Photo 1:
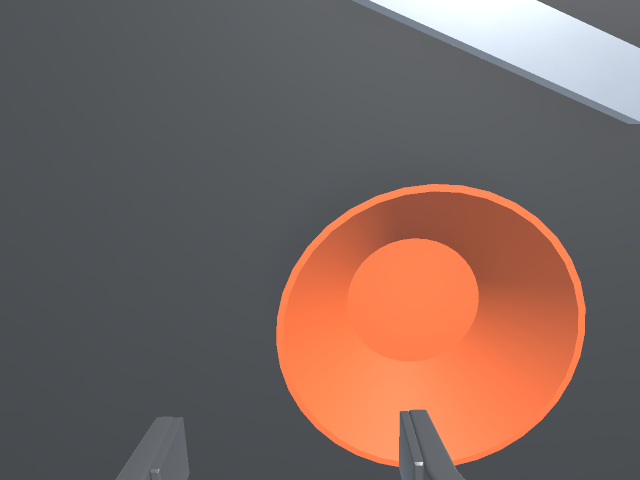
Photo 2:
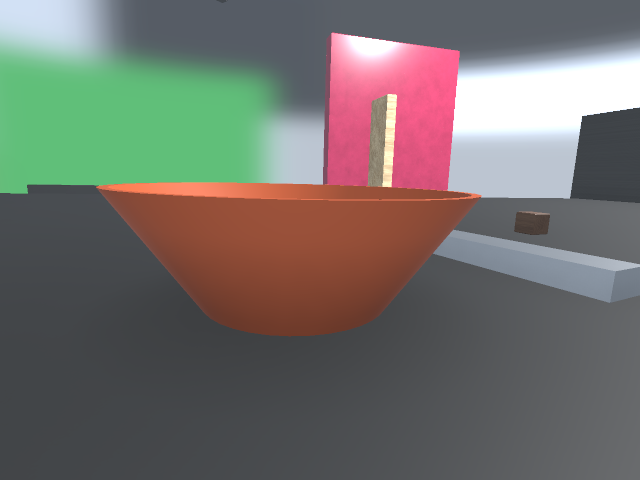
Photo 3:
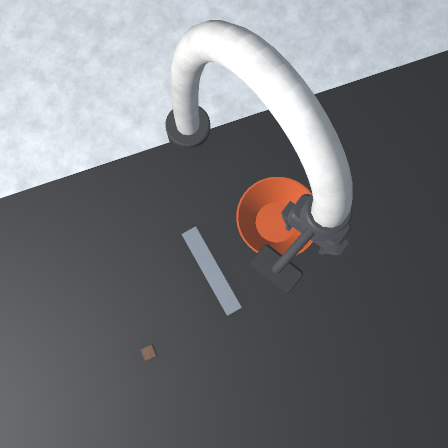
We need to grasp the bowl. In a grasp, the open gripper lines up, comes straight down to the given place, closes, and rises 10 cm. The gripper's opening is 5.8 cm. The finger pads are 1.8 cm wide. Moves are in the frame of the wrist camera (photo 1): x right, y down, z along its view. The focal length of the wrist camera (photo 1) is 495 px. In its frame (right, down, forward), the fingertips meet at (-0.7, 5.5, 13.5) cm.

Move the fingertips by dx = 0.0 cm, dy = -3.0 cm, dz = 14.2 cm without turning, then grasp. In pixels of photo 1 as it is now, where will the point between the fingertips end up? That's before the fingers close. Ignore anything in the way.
(306, 284)

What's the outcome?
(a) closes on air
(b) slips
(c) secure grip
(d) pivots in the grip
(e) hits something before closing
d

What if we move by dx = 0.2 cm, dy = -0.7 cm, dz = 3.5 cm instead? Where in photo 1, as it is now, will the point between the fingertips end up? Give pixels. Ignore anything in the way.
(305, 380)

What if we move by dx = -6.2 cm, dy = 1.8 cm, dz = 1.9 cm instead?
(95, 475)
